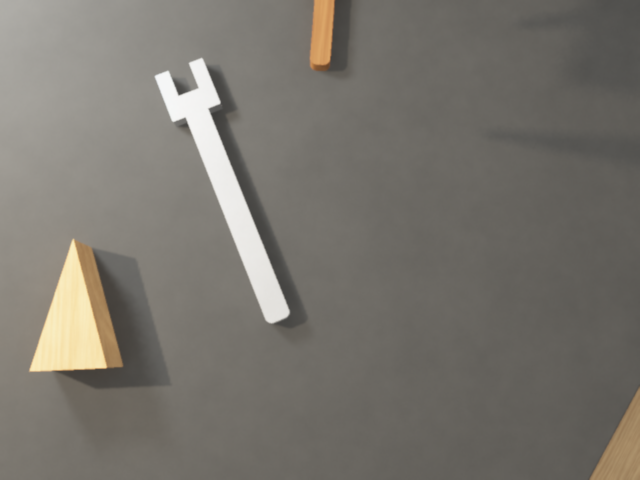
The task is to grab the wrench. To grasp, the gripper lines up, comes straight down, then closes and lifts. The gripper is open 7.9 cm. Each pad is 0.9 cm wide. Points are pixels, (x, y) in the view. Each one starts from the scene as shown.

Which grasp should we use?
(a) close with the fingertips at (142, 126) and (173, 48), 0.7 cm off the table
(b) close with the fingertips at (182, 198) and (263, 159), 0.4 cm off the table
(b)

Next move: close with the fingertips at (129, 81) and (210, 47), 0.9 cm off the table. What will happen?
The fingers miss it, and close on air.

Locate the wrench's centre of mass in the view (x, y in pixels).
(223, 178)
